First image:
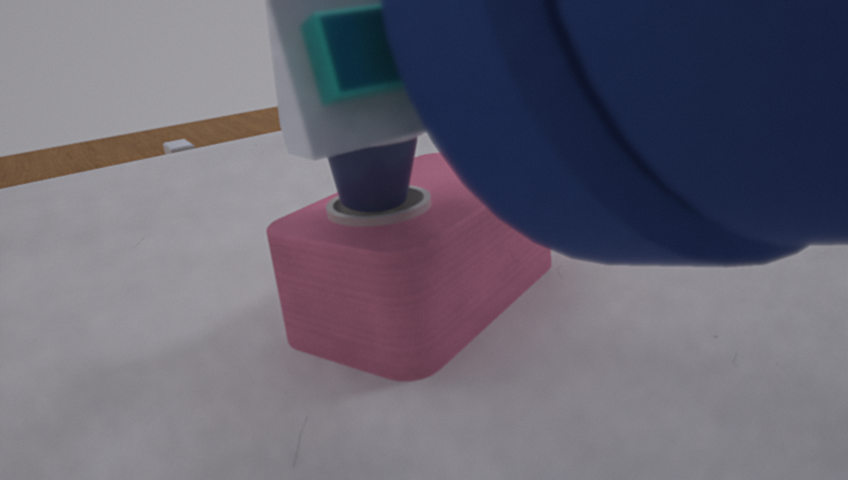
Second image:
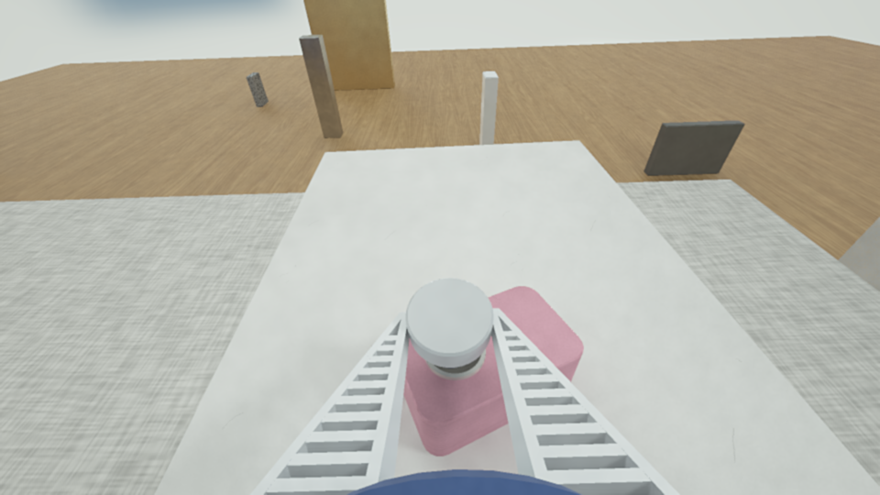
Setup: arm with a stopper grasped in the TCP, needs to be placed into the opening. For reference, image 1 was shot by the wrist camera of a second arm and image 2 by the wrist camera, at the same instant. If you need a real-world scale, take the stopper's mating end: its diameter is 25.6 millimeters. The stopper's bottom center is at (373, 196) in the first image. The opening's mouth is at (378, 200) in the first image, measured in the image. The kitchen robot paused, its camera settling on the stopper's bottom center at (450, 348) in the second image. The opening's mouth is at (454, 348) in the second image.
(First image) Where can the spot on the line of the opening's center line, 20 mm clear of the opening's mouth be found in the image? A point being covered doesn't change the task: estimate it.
(369, 132)
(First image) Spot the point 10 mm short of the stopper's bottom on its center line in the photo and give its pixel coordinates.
(371, 164)
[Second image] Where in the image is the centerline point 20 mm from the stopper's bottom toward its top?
(450, 329)
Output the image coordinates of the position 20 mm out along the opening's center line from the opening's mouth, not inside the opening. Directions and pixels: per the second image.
(454, 323)
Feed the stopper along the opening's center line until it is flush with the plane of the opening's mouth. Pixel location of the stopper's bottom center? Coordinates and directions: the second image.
(450, 350)
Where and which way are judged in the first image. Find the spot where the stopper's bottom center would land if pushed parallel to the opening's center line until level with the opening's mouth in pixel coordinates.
(374, 202)
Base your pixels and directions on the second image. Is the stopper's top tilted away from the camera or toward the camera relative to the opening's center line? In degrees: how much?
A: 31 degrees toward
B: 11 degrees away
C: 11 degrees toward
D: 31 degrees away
C
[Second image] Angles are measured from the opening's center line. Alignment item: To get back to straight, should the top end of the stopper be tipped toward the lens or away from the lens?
The top end should be tipped 11° away from the lens.
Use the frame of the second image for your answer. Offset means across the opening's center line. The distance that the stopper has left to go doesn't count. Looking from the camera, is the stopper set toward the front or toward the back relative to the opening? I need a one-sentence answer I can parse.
It is set toward the front.
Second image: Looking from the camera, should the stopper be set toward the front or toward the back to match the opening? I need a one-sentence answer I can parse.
It should be set toward the back.
